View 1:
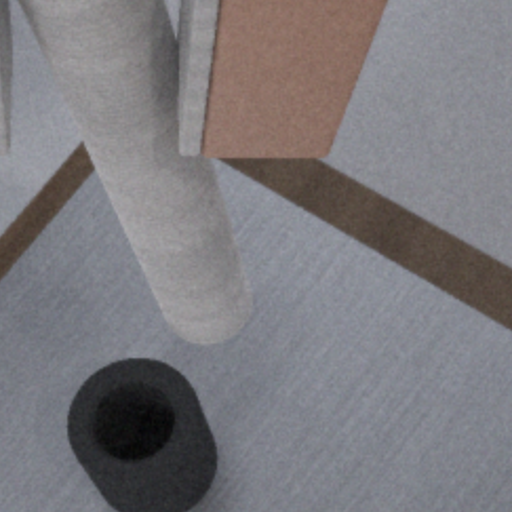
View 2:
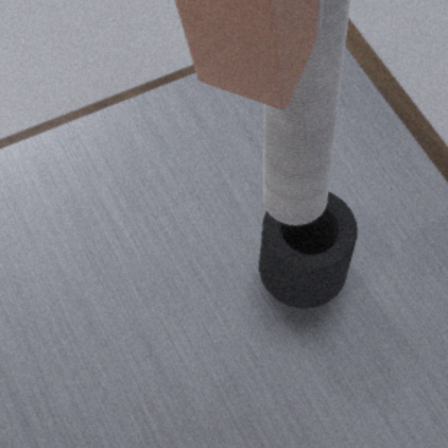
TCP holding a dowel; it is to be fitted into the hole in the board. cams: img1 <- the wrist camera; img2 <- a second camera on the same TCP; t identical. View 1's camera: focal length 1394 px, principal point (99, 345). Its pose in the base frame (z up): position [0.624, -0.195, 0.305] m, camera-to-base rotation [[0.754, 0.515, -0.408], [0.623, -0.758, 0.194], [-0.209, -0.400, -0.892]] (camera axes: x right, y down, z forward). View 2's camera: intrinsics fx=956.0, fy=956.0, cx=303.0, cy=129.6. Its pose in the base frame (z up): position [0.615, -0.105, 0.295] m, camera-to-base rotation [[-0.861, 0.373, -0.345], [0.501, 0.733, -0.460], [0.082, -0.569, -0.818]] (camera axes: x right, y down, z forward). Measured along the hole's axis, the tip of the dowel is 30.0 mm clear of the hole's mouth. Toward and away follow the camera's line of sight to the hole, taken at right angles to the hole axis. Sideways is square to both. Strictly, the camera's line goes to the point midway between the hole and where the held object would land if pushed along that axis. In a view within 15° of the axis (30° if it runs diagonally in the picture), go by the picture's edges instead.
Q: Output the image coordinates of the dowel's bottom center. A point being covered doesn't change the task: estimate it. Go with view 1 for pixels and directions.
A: (208, 304)
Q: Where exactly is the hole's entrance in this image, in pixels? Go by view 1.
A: (132, 419)
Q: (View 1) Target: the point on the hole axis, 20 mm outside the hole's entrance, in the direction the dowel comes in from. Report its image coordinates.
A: (97, 353)
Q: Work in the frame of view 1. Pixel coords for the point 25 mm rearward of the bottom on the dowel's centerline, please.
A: (164, 187)
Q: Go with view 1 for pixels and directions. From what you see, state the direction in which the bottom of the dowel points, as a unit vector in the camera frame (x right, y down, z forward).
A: [0.22, 0.36, 0.91]
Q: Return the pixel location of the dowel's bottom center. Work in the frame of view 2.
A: (295, 198)
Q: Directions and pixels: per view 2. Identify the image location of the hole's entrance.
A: (310, 227)
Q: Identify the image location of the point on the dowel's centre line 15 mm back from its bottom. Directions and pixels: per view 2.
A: (299, 134)
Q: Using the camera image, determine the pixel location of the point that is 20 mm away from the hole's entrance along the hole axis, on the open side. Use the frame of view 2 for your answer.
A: (321, 163)
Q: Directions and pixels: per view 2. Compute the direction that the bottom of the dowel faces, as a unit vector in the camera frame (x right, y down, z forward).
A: [-0.04, 0.59, 0.81]
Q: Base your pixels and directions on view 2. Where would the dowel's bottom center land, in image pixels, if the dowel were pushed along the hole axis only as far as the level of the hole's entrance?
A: (281, 292)
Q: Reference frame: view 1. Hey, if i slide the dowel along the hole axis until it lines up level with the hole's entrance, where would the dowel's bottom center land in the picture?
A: (243, 412)
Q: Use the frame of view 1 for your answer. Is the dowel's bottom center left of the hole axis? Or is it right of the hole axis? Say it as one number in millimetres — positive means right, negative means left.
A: 12
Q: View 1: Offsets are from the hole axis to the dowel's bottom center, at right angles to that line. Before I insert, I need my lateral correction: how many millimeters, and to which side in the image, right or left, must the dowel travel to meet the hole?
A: 12 mm, left
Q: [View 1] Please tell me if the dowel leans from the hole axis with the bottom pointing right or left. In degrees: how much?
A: 1° right
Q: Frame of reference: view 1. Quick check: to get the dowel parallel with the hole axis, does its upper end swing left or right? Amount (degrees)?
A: 1° right
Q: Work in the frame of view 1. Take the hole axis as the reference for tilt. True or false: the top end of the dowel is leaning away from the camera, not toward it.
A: False
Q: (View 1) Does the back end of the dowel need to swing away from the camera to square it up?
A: Yes
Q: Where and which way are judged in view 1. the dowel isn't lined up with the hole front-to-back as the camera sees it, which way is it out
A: forward, toward the camera
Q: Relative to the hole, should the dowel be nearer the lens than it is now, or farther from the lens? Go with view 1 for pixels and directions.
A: Farther
